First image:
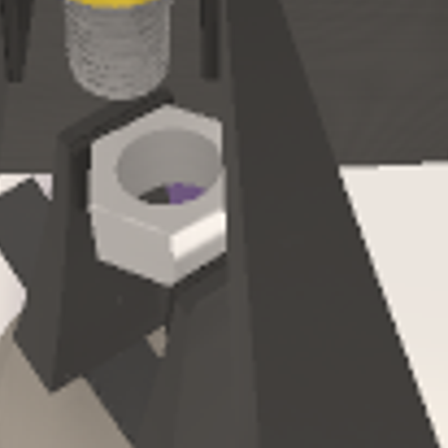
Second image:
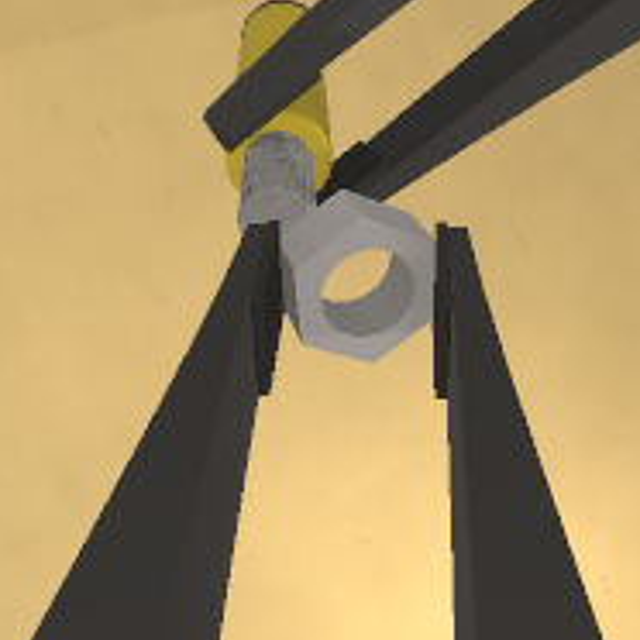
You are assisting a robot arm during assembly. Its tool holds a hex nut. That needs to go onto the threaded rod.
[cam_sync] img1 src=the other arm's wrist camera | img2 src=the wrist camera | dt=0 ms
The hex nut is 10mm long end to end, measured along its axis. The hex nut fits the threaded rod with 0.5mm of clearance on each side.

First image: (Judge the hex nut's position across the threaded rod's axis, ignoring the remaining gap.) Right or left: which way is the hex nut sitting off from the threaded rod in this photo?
right
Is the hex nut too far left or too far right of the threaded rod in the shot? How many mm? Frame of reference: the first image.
Right, 5.6 mm
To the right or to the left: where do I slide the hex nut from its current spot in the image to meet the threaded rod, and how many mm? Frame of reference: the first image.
To the left, 5.6 mm
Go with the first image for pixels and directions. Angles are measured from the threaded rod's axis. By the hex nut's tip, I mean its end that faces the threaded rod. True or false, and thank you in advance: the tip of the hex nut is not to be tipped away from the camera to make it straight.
True
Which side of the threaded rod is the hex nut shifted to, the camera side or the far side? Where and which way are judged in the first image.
The camera side, 8.1 mm.
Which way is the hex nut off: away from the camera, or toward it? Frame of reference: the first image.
toward
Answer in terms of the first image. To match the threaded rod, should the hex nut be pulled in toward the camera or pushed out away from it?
Pushed out
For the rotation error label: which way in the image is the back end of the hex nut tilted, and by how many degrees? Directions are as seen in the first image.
Right, 4°
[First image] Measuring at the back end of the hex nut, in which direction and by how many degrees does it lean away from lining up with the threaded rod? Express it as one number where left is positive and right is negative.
-4°
